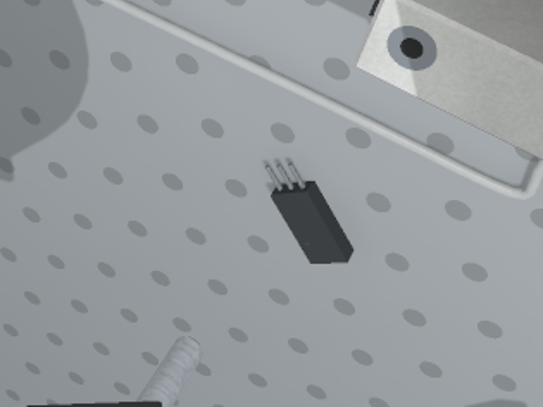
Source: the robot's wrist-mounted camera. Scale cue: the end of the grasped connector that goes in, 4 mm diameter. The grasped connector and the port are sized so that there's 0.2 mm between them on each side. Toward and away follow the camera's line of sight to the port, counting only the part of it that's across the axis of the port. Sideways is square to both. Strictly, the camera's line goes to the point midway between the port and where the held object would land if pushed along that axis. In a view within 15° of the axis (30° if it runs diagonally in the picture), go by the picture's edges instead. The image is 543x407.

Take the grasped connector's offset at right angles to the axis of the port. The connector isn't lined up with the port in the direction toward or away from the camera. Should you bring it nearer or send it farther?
Nearer

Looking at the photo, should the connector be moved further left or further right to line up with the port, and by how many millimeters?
Further right, 6.3 mm

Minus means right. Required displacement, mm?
-6.3 mm

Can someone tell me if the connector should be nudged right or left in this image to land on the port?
It should be nudged right.
